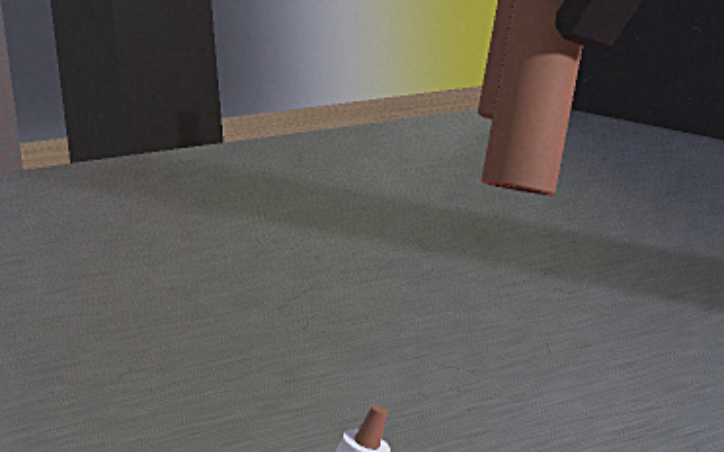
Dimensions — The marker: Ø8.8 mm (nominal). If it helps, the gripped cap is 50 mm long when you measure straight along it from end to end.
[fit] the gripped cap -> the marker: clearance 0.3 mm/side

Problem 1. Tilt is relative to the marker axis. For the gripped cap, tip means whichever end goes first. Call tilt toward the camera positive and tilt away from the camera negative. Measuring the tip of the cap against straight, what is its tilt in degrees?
+14.1°
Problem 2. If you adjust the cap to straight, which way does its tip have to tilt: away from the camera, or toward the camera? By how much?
Away from the camera, 14.1 degrees
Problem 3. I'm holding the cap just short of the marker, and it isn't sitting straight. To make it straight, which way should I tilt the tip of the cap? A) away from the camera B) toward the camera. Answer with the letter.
A
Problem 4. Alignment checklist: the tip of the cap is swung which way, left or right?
right
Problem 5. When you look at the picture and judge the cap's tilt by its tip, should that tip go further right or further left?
The tip should go further left.
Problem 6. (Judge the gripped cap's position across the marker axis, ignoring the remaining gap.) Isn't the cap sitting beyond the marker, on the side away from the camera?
Yes
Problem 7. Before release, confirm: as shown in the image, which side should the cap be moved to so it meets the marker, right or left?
Left
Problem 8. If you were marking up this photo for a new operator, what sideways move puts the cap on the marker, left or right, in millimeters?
Left, 7.2 mm
